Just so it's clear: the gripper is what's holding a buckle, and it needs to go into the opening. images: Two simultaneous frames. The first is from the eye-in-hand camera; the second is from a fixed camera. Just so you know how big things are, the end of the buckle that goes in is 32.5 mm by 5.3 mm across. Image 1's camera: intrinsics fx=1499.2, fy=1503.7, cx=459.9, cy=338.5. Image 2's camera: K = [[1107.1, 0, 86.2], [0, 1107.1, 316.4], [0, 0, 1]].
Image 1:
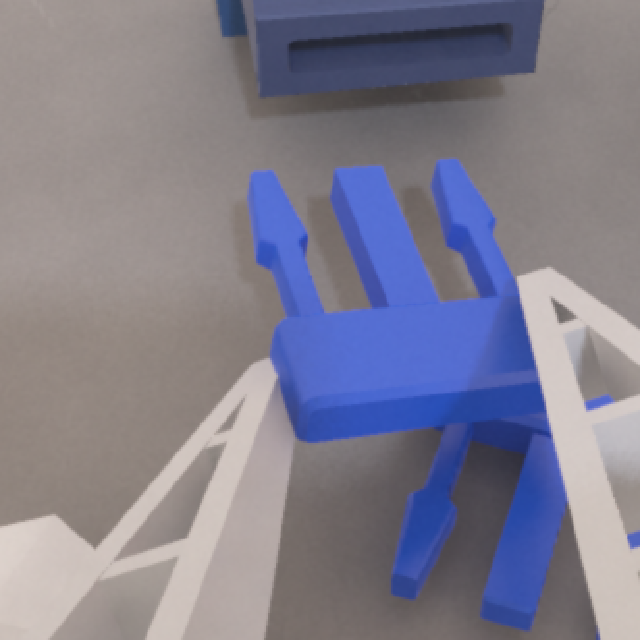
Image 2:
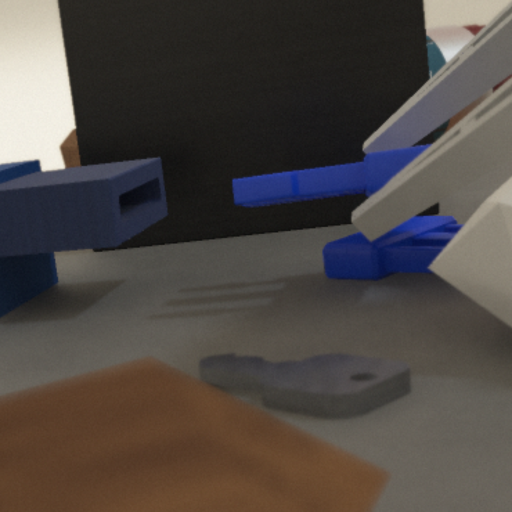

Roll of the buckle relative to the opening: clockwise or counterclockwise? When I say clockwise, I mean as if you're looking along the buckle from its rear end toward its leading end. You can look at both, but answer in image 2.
Clockwise
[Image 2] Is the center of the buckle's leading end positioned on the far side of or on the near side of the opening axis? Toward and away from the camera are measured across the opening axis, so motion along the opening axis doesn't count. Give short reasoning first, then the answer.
Image 2: leading end at [240, 194], opening at [141, 198]
Image 1: leading end at [354, 179], opening at [401, 48]
Let g be the gap along the axis, d the offset away from image 2's camera, and s the offset downward in image 2
s ≈ 1.3 mm
In image 2 it looks 21.5 mm out along the axis: 0.96 g + 0.29 d = 21.5
In image 1 it looks -10.9 mm across the axis (right is positive): 0.94 d - 0.35 s = -10.9
Solving: g = 25.8 mm, d = -11.1 mm
Final answer: Near side
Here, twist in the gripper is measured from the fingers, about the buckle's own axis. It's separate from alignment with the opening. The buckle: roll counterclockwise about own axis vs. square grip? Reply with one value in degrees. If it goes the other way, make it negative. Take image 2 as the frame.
-27
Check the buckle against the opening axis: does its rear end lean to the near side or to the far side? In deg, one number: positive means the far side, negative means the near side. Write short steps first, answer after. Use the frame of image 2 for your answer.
If it were straight, the buckle would be seen about 78° from end-on
It's seen about 84° from end-on
Its rear end leans 84 - 78 = 6° to the far side, so its leading end points to the near side
Final answer: 6
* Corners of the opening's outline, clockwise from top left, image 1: [287, 40], [513, 22], [510, 55], [288, 74]
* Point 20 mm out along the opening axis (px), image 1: [427, 141]
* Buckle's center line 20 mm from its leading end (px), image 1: [397, 285]
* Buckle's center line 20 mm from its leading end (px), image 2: [334, 182]
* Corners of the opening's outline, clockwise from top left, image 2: [118, 195], [158, 176], [161, 201], [121, 223]
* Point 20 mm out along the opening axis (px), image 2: [224, 190]
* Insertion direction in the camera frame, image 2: [-0.93, 0.06, 0.35]
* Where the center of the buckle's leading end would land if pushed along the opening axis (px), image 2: [127, 206]
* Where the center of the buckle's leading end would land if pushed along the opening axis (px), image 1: [326, 54]
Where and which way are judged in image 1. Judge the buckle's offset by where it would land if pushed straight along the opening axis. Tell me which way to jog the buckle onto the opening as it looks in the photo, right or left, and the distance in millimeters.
Right, 10.9 millimeters
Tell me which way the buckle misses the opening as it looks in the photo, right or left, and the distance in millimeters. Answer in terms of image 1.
Left, 10.9 millimeters
